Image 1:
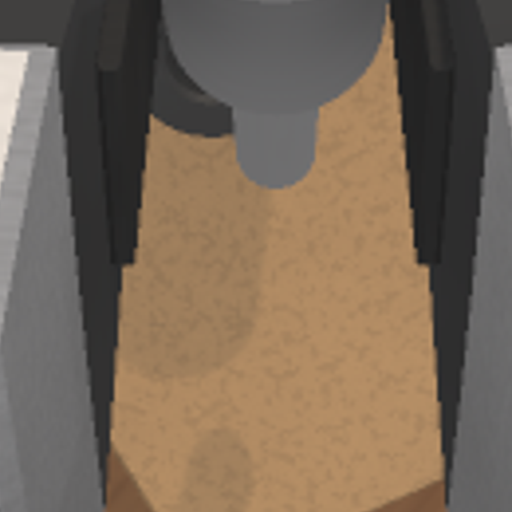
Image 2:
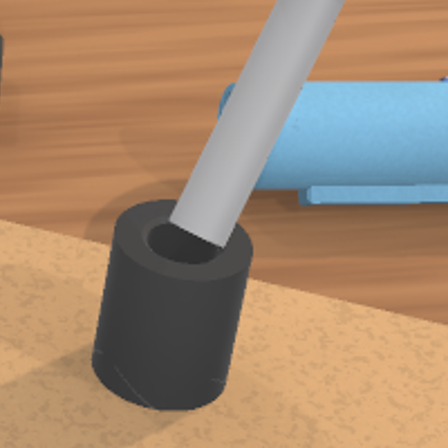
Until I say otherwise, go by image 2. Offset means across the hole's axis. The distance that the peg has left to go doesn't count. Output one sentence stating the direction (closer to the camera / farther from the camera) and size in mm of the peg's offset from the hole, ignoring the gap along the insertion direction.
The peg is 10 mm closer to the camera.
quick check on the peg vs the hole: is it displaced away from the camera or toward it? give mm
toward the camera, 10 mm
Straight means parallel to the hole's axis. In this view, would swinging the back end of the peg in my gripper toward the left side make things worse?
No
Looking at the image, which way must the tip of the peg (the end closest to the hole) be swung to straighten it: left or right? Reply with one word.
right
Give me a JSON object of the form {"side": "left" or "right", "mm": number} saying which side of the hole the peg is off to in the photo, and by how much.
{"side": "right", "mm": 1}
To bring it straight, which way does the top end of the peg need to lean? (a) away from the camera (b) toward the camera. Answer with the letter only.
b
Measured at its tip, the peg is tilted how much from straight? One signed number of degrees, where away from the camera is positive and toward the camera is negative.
-31°
